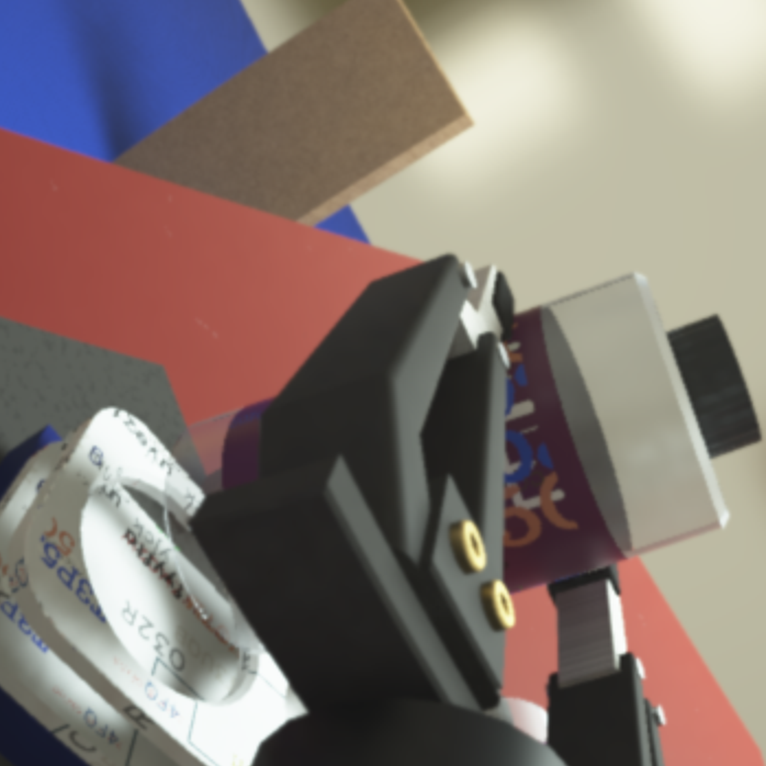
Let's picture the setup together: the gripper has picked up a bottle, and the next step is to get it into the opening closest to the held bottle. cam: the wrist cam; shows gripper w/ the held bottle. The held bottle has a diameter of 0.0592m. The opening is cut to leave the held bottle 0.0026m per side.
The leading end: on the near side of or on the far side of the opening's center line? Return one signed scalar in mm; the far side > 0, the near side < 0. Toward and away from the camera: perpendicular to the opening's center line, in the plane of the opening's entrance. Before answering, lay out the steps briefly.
Leading end at (231, 538), opening at (176, 583)
Gap along the axis ≈ 24.1 mm
Pushed straight in, it lands at (161, 576)
Its miss has a component of 10.2 px to the near side
Scale that way ≈ 2.04 px/mm
Offset = 10.2 / 2.04 = 5.0 mm
So: -5.0
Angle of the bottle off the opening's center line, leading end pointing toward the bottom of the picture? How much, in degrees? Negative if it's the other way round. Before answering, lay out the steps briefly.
Leading end at (231, 538)
50 mm back along its center line: (415, 485)
If it were straight, that would be at (398, 444)
The difference has a component of 44.0 px toward the bottom of the picture
At about 4.38 px/mm, that's 44.0 / 4.38 = 10.0 mm
Its back end leans asin(10.0 / 50) = 12° that way, so its leading end points toward the top of the picture
So: -12
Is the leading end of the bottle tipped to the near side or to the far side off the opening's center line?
far side
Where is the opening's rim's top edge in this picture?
(117, 474)
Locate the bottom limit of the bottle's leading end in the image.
(270, 641)
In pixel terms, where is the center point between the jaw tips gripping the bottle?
(531, 428)
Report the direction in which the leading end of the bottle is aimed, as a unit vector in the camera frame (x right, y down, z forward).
[-0.94, 0.34, 0.09]
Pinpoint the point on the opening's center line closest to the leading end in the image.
(246, 546)
